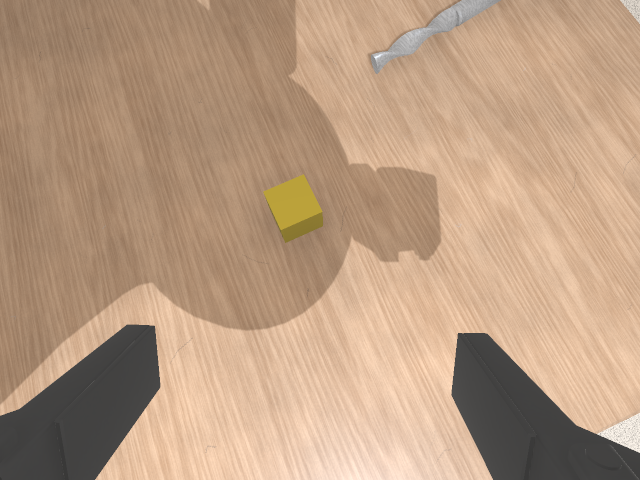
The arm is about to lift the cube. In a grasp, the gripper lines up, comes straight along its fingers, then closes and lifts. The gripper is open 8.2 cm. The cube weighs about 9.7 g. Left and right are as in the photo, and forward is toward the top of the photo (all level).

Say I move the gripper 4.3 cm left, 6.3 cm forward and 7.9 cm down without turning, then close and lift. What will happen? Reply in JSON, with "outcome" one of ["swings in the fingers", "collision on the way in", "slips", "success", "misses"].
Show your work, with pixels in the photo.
Open fingertips: (153, 229) and (309, 232)
Their height above the table: 0.6 cm
Way in: a finger hits the cube at (309, 218).
Answer: {"outcome": "collision on the way in"}
